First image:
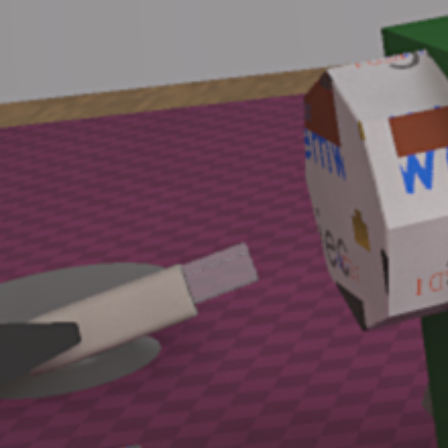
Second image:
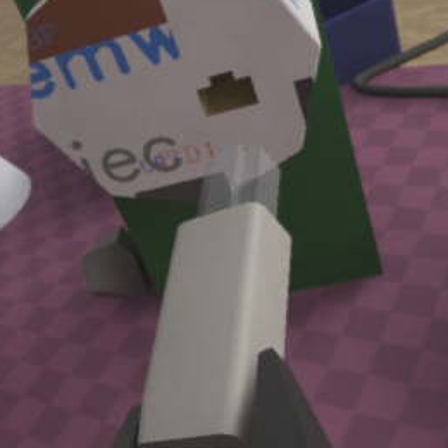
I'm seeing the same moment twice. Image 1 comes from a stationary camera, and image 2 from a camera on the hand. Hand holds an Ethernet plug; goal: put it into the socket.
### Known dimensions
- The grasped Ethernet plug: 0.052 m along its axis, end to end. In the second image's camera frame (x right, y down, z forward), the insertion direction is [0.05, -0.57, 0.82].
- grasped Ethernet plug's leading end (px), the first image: (253, 265)
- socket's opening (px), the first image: (360, 233)
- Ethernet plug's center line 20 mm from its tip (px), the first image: (167, 297)
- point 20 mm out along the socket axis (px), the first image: (277, 252)
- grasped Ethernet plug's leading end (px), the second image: (243, 166)
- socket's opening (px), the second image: (227, 96)
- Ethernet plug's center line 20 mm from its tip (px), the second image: (230, 256)
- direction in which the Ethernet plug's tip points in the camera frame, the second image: [0.14, -0.73, 0.67]
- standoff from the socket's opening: 26.5 mm
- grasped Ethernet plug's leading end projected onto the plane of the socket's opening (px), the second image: (242, 96)
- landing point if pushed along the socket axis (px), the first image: (365, 238)

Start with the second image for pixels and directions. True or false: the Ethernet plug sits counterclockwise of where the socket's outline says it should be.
True.

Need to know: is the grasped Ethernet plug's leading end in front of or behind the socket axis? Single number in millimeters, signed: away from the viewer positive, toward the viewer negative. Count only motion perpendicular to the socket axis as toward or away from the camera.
-0.2

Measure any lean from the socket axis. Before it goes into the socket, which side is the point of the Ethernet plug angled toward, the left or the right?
It's angled toward the right.

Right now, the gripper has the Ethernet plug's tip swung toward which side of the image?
Right

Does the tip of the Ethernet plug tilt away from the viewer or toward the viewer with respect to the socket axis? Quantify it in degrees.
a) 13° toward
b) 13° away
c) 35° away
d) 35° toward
a

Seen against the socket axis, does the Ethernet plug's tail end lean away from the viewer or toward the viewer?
away

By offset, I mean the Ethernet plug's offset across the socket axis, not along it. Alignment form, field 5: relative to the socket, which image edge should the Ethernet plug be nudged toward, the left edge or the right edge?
Left edge

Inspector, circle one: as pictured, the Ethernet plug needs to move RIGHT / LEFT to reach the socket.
Left
